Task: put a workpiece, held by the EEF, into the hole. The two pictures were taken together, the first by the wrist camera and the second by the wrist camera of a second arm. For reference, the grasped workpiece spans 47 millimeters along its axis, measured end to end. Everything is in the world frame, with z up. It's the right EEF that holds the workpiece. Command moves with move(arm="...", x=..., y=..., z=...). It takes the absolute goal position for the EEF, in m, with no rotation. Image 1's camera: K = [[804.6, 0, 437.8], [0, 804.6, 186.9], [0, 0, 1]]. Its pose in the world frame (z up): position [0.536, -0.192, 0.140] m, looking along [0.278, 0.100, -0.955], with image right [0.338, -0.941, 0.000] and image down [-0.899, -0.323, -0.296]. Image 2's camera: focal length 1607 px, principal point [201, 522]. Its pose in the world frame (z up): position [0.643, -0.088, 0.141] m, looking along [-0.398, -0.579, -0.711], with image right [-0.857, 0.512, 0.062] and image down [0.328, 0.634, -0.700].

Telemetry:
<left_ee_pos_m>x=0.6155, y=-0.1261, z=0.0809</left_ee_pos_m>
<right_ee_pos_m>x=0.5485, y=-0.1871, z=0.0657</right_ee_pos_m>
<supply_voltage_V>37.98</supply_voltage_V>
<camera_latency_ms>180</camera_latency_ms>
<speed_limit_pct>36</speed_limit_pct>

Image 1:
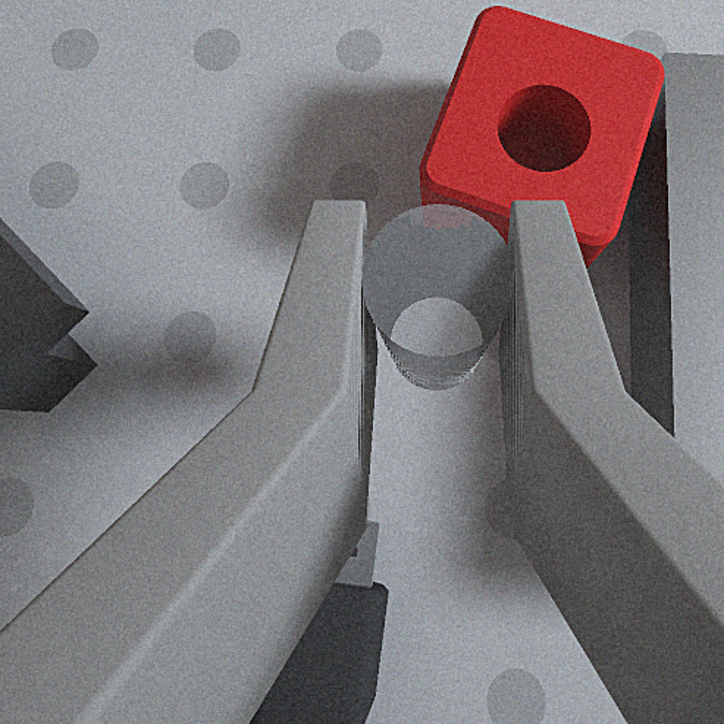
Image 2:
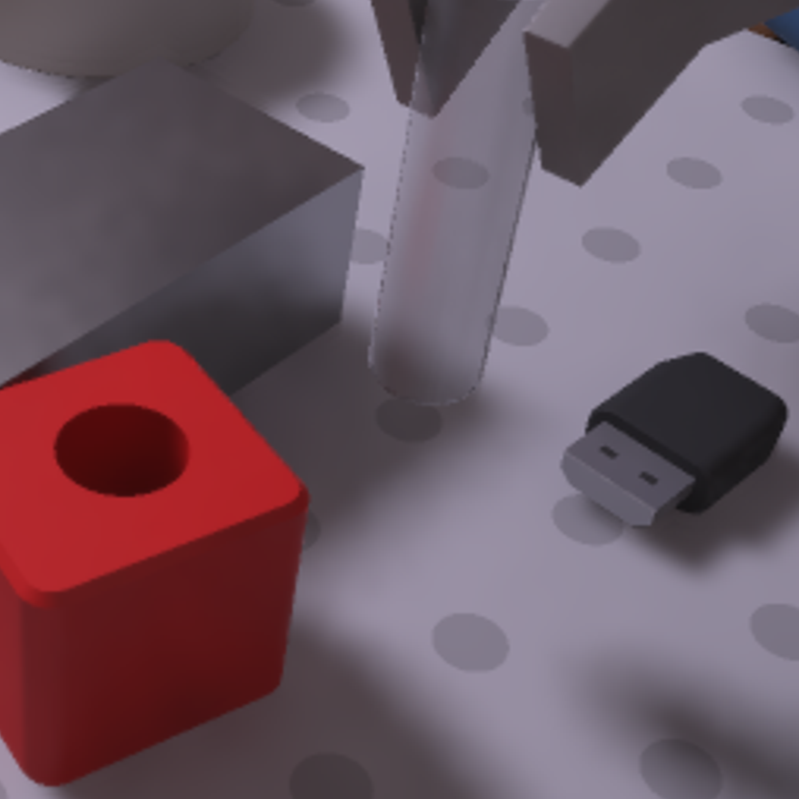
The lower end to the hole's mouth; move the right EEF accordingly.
move(arm="right", x=0.5836, y=-0.1914, z=0.0655)
